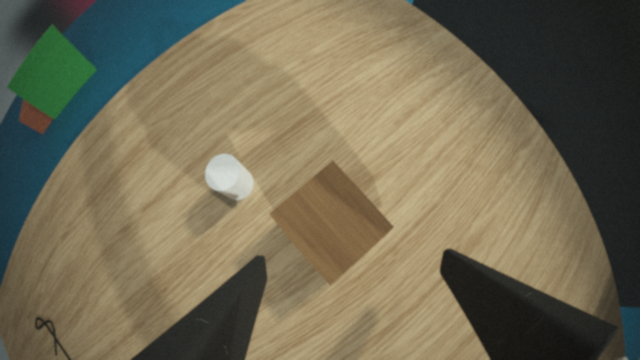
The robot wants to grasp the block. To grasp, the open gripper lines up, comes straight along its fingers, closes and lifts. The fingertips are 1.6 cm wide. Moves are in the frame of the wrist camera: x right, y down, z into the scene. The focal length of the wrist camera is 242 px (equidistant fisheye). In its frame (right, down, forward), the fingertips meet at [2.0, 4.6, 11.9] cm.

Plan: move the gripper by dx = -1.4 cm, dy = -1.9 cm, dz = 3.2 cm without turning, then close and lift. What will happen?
It's held firmly, and lifts cleanly.

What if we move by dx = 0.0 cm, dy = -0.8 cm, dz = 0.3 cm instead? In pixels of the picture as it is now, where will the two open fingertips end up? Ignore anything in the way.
[267, 251] and [439, 245]

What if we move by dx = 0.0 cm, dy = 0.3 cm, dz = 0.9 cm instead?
[270, 267] and [433, 261]
